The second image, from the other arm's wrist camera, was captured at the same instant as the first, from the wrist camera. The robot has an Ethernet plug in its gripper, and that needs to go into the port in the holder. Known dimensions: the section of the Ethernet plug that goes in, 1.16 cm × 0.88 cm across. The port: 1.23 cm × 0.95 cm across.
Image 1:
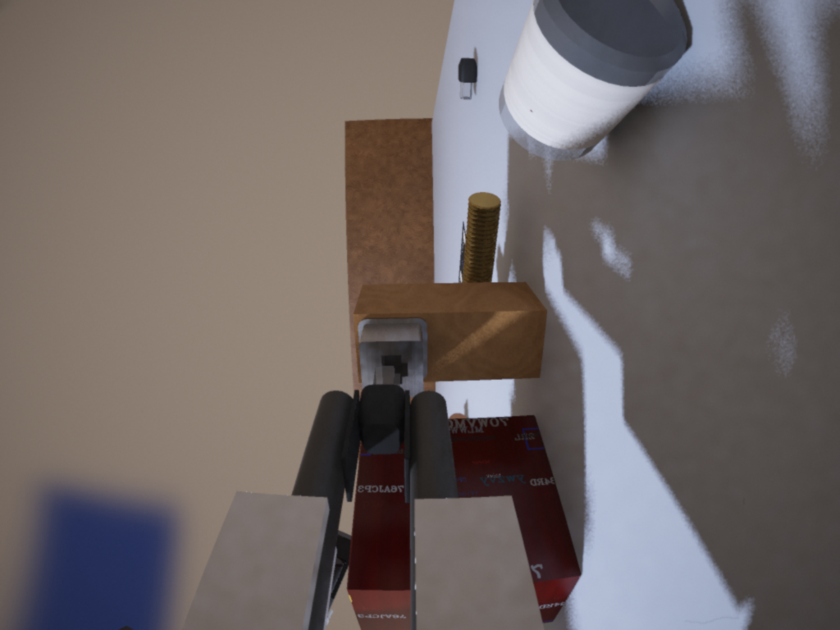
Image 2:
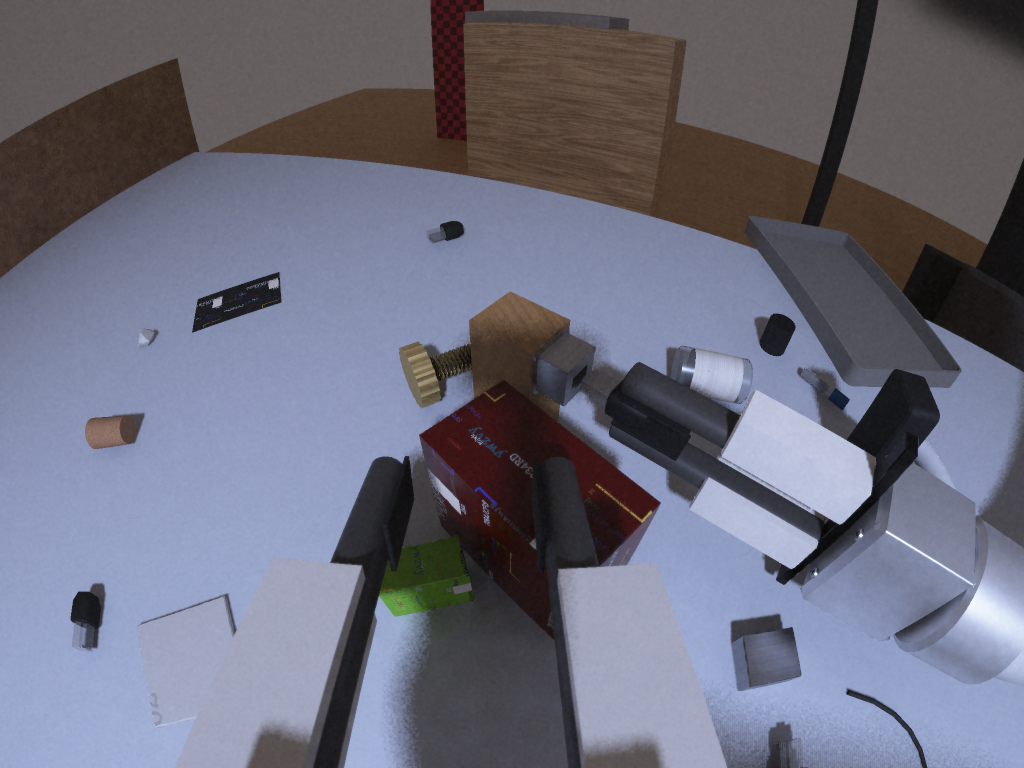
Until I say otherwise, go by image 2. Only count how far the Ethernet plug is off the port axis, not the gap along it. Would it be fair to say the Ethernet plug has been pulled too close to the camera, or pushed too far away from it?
pulled
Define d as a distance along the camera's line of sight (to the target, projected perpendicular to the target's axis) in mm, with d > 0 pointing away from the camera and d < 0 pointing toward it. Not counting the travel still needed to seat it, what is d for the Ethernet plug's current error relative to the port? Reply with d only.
-2.4
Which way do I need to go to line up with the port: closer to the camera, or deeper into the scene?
Deeper into the scene.
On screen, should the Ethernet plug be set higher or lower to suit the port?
lower
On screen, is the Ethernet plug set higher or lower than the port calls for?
higher
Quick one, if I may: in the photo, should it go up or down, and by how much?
Down, 0.8 mm
